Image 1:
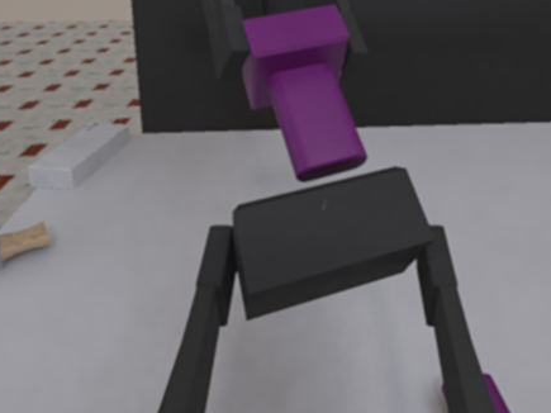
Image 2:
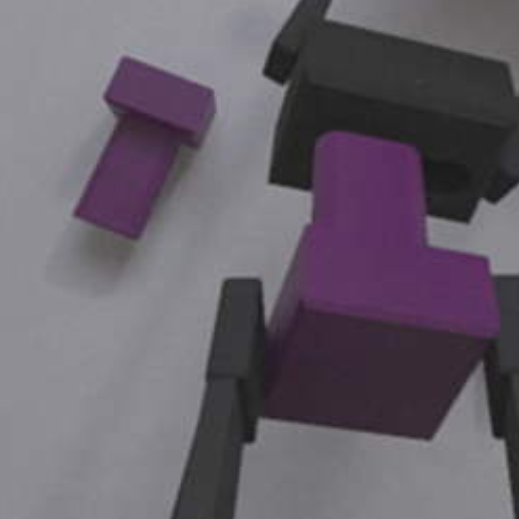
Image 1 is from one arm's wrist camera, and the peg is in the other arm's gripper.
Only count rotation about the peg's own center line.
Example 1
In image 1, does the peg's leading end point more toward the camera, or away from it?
Toward
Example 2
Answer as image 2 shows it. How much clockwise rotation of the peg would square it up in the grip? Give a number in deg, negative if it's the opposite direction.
-17
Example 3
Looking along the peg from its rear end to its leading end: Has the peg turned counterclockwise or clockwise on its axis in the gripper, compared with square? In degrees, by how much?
Clockwise, 17°
